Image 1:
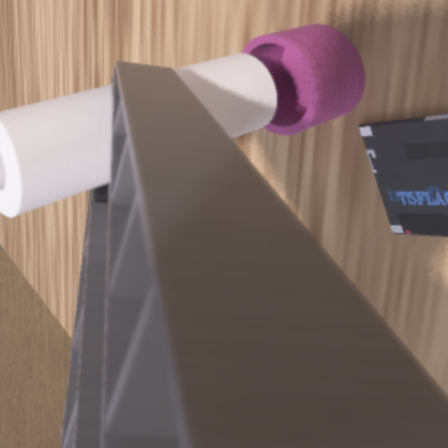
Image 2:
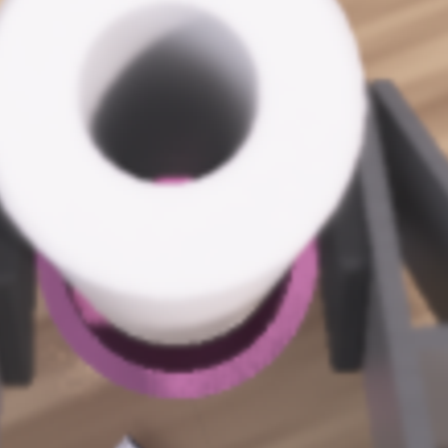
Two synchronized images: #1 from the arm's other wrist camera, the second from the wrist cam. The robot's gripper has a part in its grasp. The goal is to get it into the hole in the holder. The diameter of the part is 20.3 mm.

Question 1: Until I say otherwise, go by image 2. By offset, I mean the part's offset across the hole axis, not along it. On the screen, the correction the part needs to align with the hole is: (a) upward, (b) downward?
(b) downward
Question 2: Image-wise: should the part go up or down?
Down
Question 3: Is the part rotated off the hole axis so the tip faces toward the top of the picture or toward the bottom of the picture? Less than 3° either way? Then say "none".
none
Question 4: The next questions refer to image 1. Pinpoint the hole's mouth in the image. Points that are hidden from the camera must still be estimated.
(274, 84)
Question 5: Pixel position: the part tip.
(246, 90)
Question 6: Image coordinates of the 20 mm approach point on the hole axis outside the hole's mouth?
(221, 101)
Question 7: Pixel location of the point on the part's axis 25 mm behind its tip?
(174, 112)
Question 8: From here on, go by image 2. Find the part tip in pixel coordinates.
(175, 230)
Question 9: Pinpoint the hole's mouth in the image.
(176, 249)
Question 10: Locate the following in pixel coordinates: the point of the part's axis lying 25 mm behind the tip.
(173, 198)
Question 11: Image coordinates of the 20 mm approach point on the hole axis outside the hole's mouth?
(175, 229)
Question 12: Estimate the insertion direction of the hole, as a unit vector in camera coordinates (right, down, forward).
[0.03, 0.31, 0.95]
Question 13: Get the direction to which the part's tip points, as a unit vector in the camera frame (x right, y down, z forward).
[0.03, 0.31, 0.95]
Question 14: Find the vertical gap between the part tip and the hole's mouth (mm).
10.0
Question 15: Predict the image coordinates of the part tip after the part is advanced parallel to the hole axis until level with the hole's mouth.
(175, 240)
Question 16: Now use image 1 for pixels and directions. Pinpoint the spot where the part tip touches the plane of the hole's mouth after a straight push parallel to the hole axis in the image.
(272, 83)
